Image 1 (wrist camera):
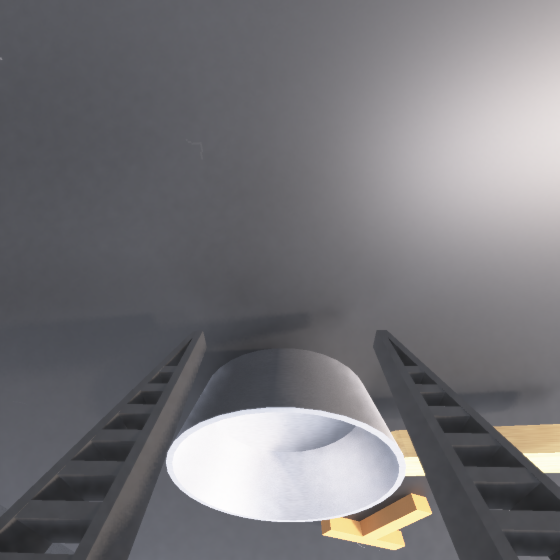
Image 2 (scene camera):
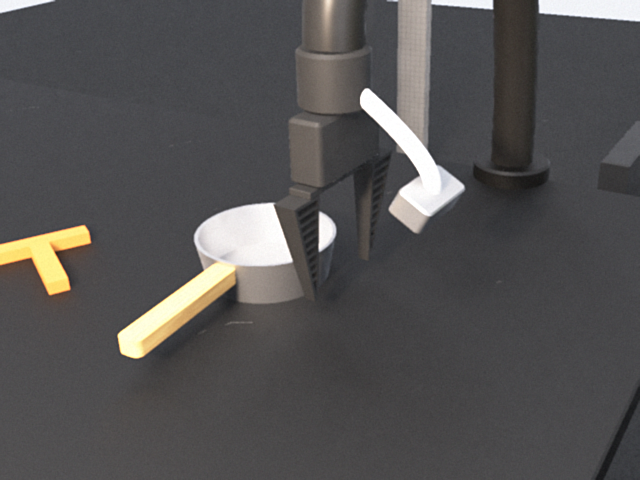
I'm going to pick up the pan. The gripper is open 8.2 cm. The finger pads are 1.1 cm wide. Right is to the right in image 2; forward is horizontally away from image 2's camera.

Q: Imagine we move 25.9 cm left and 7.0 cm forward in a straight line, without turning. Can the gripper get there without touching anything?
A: No
